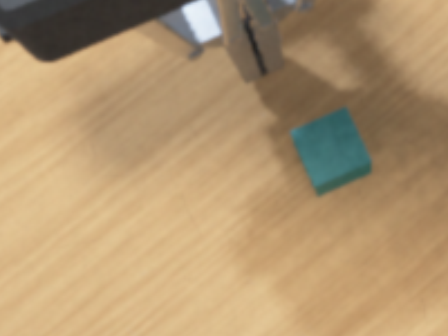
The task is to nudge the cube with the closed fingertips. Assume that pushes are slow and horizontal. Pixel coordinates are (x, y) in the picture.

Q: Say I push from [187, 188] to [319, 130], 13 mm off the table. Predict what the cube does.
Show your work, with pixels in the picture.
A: In the picture, it goes mostly right.
The center of mass is at [331, 152].
The push's line passes above the center of mass.
Pushing right, above the center of mass, turns it clockwise.
Answer: It slides, and turns clockwise by about 30° (seen from above).
